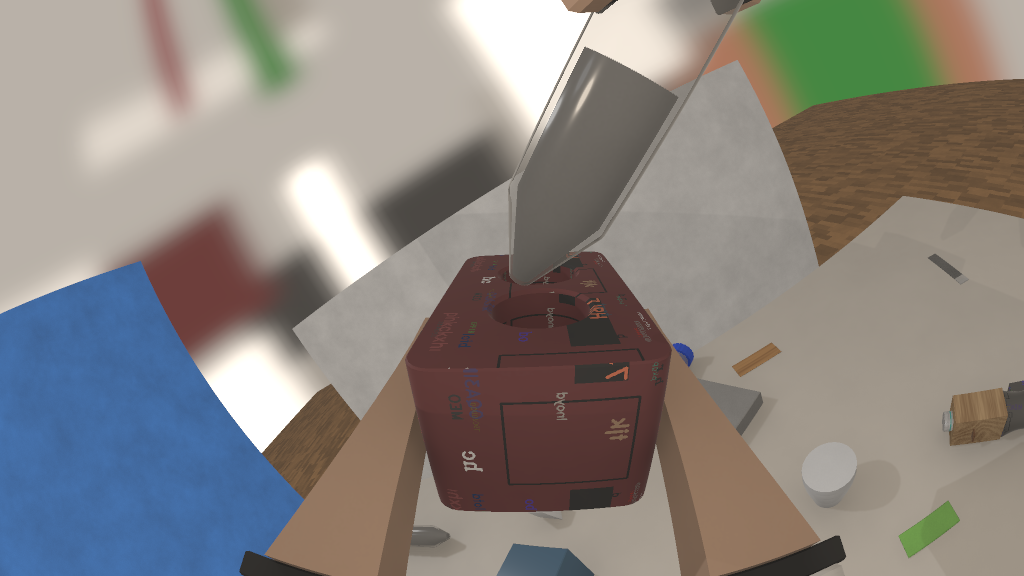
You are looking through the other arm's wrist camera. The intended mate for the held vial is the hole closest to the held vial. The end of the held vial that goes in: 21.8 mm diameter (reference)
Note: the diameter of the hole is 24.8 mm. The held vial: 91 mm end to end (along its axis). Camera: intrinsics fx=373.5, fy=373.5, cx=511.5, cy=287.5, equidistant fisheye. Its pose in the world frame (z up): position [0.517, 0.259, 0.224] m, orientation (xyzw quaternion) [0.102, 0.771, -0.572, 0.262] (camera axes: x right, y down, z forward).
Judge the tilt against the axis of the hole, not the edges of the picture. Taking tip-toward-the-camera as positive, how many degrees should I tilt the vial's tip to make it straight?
21.6 degrees

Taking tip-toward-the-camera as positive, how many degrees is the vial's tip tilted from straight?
-21.6 degrees

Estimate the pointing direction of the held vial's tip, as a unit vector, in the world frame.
[0.81, -0.28, -0.51]

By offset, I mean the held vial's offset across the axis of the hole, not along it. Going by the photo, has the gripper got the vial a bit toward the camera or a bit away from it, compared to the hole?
A bit toward the camera, 5.1 mm.

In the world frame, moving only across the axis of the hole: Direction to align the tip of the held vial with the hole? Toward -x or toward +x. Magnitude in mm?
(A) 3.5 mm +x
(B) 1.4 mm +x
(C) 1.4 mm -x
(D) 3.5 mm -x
D

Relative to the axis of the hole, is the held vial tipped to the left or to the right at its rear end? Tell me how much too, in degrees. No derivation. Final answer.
Right, 26.1 degrees

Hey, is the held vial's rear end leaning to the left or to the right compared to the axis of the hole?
Right

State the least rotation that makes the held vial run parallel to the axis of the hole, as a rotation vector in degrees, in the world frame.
[15, 29, 8]

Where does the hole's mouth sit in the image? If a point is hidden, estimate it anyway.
(540, 305)

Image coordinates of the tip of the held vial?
(520, 277)

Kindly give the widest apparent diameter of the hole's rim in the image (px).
99 px

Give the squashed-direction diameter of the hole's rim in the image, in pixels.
37 px

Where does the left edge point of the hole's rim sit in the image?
(491, 307)

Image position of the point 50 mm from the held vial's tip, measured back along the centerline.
(631, 72)

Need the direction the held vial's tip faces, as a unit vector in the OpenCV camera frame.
[-0.38, 0.70, 0.60]

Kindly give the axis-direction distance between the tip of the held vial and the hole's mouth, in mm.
9.2 mm

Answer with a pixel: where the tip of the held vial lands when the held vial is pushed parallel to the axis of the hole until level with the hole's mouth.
(522, 314)
